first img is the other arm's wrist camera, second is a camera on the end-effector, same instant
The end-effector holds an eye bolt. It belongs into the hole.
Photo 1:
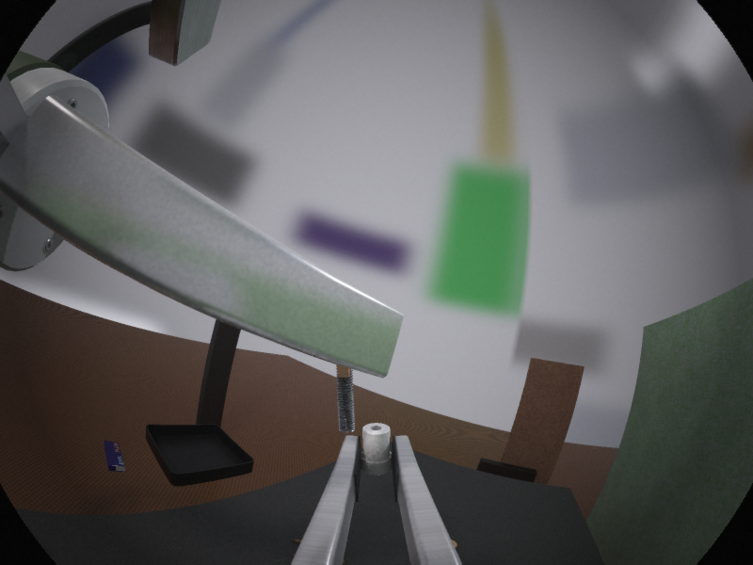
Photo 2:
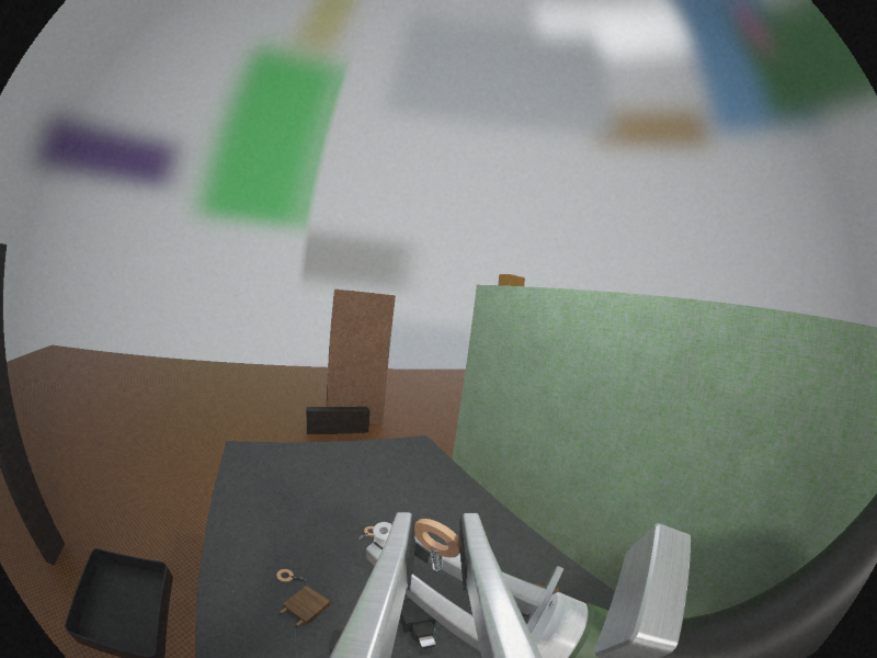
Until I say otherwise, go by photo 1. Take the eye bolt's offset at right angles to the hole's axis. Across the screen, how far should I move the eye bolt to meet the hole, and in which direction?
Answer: 13 mm to the right
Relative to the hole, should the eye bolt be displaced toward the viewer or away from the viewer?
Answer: Away from the viewer
